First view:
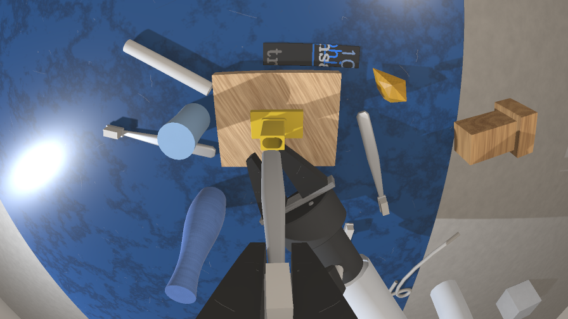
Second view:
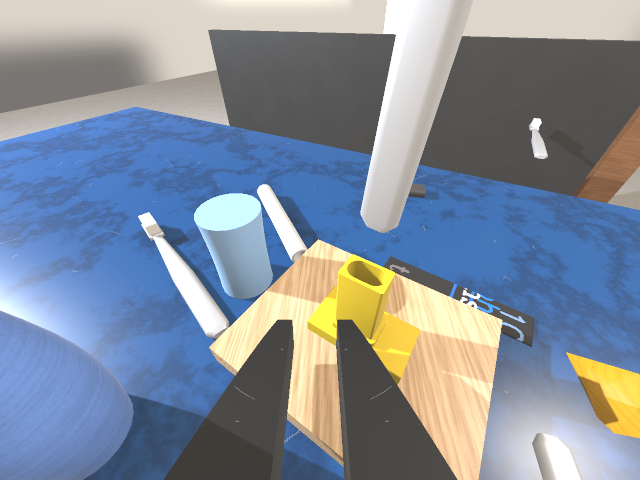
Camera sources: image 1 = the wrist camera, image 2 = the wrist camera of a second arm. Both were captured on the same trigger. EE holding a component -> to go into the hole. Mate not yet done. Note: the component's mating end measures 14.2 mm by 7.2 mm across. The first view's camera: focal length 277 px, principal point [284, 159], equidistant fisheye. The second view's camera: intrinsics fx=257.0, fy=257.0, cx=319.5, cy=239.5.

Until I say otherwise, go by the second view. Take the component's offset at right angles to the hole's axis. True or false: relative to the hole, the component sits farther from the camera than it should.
True
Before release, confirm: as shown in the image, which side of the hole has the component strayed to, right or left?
Right
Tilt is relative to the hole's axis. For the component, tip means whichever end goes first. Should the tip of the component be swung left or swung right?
It should be swung right.
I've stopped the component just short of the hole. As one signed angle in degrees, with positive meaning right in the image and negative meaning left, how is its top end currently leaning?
4°
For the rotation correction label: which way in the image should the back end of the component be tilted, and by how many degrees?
Left, 4°
